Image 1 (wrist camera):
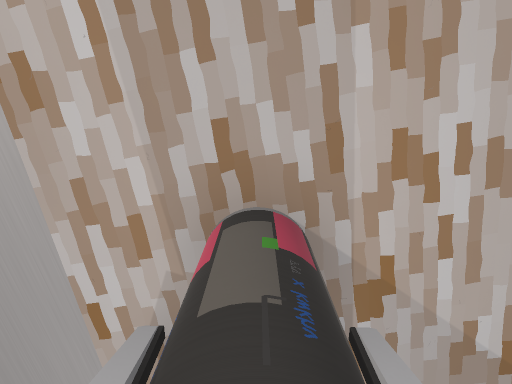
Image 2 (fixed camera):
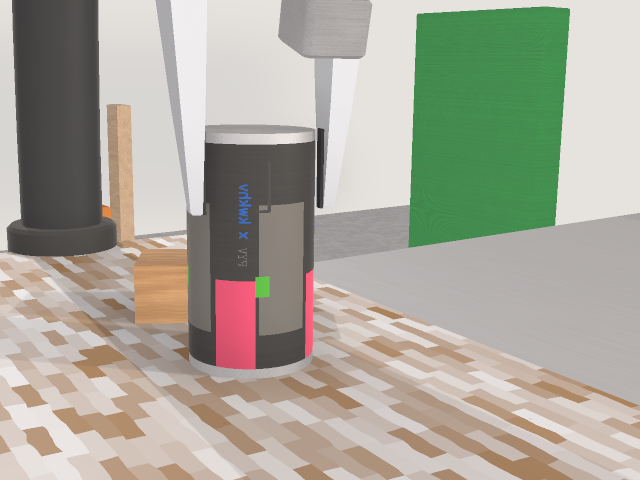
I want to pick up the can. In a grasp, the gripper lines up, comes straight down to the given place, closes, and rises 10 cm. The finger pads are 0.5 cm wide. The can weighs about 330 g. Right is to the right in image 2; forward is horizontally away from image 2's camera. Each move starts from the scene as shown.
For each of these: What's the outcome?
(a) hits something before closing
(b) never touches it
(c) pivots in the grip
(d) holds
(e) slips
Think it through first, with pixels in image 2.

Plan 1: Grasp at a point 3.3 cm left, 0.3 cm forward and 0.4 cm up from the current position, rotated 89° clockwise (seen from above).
Open fingertips: (181, 192) and (215, 210)
Their height above the table: 8.7 cm
Way in: clear.
The fingers overlap it by 3.5 cm from their tips.
They meet a corner or a slope.
That's too steep for friction to hold.
Answer: e

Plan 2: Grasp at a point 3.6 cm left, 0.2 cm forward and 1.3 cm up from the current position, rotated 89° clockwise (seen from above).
Open fingertips: (174, 176) and (208, 192)
Their height above the table: 9.5 cm
Way in: clear.
The fingers overlap it by 2.7 cm from their tips.
They meet a corner or a slope.
That's too steep for friction to hold.
Answer: e
